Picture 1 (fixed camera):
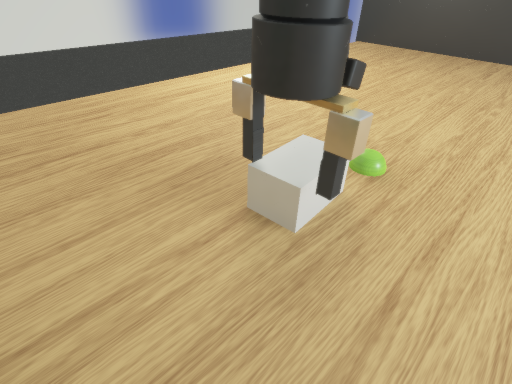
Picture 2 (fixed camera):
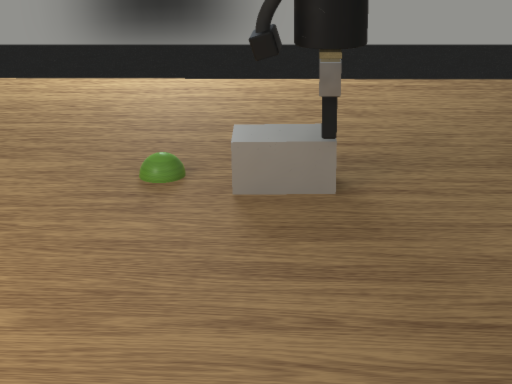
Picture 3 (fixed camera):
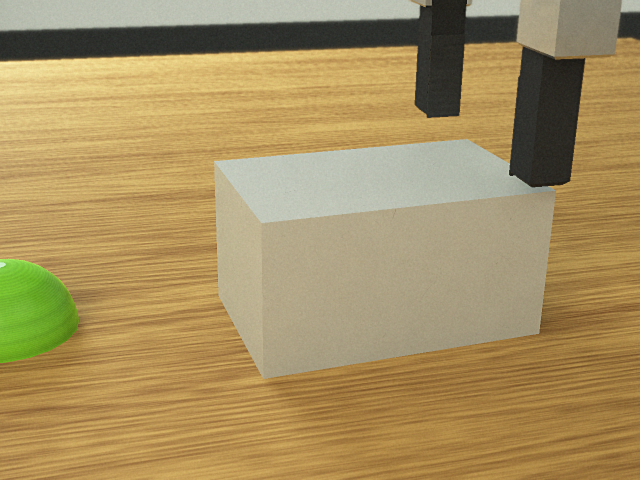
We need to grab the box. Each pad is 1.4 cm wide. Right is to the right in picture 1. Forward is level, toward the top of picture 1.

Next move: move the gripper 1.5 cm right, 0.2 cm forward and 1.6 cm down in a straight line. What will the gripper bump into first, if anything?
The box
